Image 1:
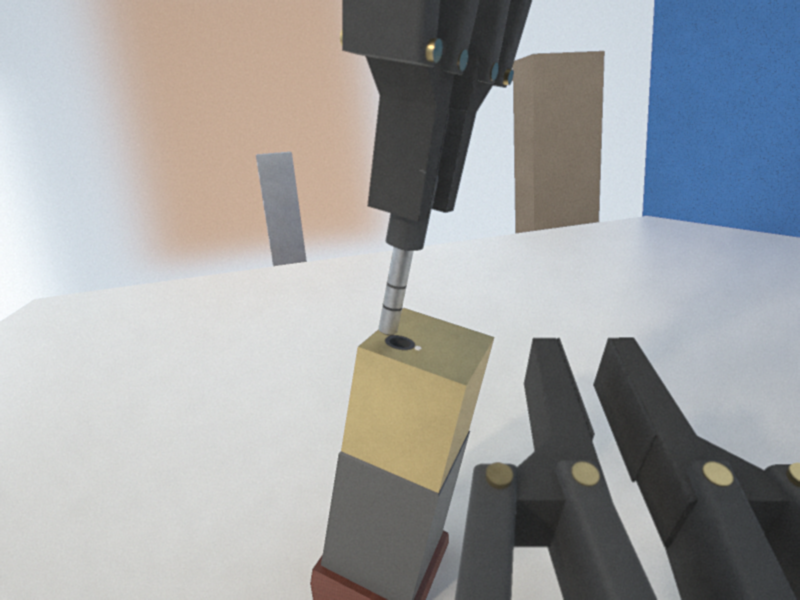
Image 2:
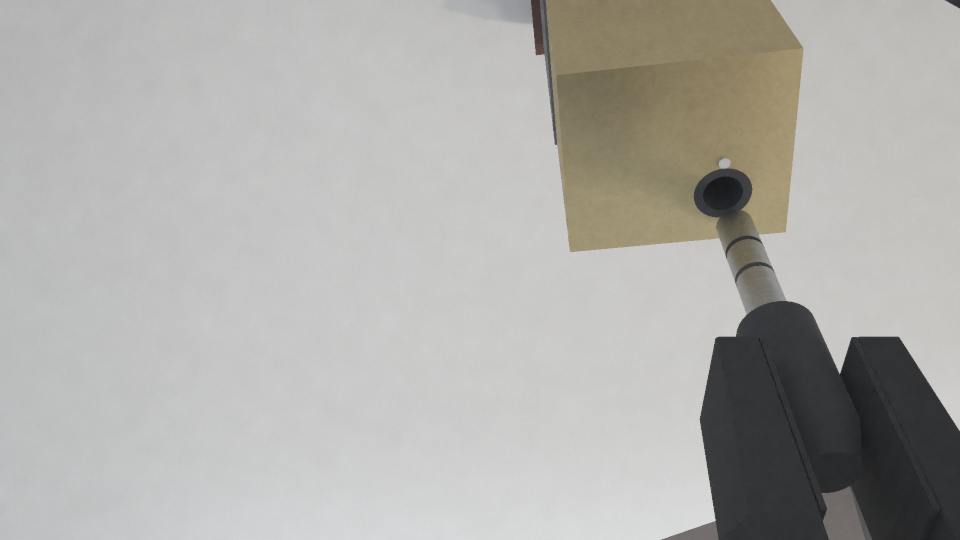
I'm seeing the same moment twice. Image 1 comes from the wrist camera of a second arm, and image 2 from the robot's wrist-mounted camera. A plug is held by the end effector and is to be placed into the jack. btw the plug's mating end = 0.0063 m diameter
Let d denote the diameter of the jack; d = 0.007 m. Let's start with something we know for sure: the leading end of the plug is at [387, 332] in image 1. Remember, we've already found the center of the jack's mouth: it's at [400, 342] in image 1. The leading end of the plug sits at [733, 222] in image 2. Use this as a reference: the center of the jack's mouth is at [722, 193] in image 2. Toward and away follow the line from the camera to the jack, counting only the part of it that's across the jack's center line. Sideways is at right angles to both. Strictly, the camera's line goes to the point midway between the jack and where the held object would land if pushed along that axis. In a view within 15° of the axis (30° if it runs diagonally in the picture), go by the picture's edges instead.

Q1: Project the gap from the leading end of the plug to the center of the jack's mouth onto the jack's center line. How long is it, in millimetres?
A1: 3 mm
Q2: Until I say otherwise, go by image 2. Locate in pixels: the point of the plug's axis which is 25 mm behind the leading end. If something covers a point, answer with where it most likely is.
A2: [767, 310]
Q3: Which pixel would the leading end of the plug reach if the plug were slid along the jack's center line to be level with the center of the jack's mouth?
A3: [729, 213]
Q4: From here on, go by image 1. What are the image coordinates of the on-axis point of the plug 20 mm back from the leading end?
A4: [398, 275]
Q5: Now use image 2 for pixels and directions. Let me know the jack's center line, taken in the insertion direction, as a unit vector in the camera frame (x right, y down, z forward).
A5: [0.01, -0.60, 0.80]
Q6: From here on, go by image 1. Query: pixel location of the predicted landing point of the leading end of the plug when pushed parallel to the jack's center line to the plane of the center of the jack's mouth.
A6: [386, 339]
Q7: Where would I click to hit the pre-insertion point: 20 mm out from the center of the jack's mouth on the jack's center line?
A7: [411, 285]
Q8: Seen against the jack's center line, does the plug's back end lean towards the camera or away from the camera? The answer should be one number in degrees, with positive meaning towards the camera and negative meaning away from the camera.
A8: 0
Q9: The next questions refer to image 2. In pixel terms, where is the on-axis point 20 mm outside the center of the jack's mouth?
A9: [748, 260]
